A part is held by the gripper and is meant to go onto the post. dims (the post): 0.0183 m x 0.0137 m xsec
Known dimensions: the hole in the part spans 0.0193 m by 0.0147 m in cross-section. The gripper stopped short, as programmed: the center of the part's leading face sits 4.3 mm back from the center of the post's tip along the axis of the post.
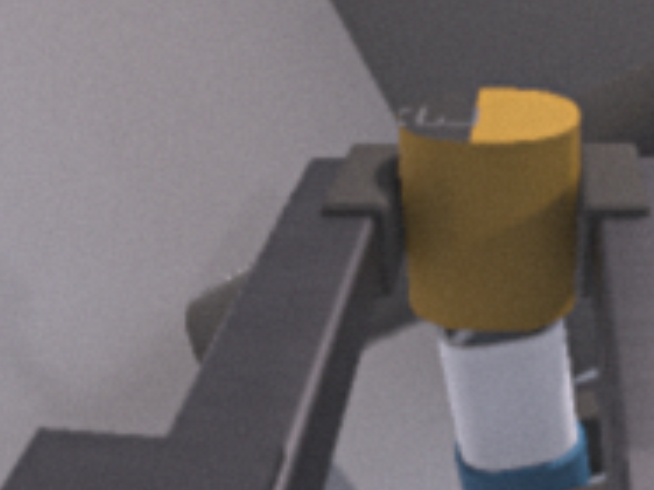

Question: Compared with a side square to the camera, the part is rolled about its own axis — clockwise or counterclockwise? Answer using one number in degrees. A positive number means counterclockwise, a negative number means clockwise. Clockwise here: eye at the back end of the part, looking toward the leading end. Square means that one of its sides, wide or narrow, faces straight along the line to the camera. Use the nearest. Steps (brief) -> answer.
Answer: Across its leading end, its midline runs from (410, 295) to (575, 296)
Square to the camera, that would run from (410, 297) to (575, 293)
So it's rolled about 3° clockwise
Final answer: -3
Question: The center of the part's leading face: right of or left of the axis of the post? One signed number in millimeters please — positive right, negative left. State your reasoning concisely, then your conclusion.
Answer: Leading end at (492, 295), post at (499, 321)
Gap along the axis ≈ 4.3 mm
Pushed straight on, it lands at (496, 321)
Its miss has a component of 2.2 px left
Scale that way ≈ 6.89 px/mm
Offset = 2.2 / 6.89 = 0.3 mm
Final answer: -0.3
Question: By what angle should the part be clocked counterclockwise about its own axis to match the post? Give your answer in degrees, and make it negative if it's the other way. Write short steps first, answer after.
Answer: Across its leading end, its midline runs from (410, 295) to (575, 296)
Matched to the post, that would run from (410, 301) to (573, 289)
So it's rolled about 9° clockwise
Final answer: 9
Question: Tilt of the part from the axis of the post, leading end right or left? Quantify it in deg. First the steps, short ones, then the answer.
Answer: Leading end at (492, 295)
20 mm back along its center line: (489, 167)
If it were straight, that would be at (471, 164)
The difference has a component of 17.2 px right
At about 7.45 px/mm, that's 17.2 / 7.45 = 2.3 mm
Its back end leans asin(2.3 / 20) = 7° that way, so its leading end points left
Final answer: Left, 7 degrees
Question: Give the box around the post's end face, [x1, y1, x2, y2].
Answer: [436, 296, 561, 349]
